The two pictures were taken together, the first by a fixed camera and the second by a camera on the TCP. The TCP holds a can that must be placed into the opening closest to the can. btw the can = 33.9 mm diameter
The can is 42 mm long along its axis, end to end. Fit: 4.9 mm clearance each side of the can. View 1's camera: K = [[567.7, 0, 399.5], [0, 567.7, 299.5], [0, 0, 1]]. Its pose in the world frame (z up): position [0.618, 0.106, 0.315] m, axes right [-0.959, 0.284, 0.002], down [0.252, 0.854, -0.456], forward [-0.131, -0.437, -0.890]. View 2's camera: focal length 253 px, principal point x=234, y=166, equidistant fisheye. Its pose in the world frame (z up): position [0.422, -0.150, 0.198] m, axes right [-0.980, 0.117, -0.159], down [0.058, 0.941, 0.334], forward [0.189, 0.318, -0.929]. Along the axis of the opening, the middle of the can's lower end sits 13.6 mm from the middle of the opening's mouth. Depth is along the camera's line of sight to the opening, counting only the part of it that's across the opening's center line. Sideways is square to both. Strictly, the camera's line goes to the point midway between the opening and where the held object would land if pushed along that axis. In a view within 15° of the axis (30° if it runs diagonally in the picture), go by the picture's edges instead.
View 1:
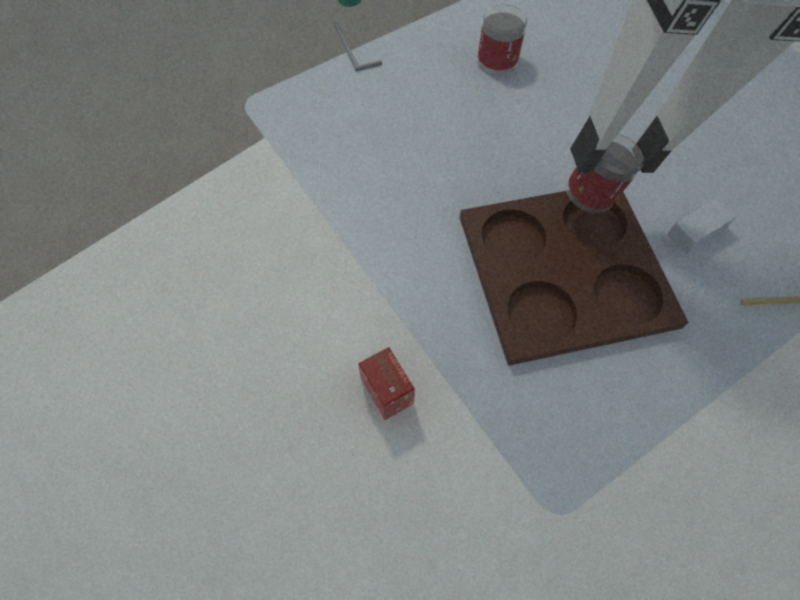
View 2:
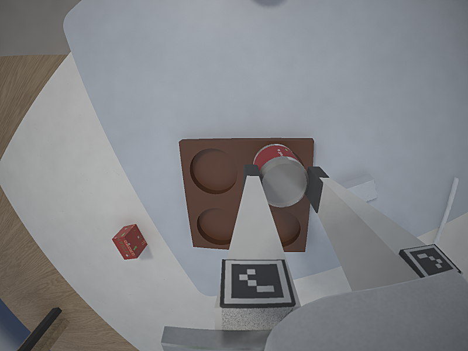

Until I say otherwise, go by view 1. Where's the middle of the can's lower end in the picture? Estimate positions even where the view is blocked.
x=588, y=194
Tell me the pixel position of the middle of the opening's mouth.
x=594, y=220
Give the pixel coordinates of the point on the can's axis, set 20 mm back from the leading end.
x=602, y=174
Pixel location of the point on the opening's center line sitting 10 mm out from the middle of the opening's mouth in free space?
x=599, y=211
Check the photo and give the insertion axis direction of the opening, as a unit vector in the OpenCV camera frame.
[0.00, 0.46, 0.89]
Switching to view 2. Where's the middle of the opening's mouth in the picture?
x=279, y=172
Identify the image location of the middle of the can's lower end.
x=274, y=164
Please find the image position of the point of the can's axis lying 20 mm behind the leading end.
x=278, y=173
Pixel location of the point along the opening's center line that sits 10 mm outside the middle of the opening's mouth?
x=279, y=177
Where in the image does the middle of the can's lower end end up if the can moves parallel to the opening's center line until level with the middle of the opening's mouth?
x=274, y=158
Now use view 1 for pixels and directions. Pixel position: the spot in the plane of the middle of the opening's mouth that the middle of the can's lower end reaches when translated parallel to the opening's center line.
x=582, y=206
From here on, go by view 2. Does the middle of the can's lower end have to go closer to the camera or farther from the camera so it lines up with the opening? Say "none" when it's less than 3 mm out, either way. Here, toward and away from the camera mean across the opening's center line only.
farther
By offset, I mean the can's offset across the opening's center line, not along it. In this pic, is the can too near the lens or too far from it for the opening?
Too near
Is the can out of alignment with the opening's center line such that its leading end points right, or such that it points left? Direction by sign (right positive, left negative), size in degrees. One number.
-10
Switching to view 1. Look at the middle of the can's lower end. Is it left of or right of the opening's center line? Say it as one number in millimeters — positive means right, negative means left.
-11.5
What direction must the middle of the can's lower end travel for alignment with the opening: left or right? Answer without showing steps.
right
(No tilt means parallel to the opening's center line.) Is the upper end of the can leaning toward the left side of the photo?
No
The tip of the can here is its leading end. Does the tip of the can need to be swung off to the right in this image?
Yes.
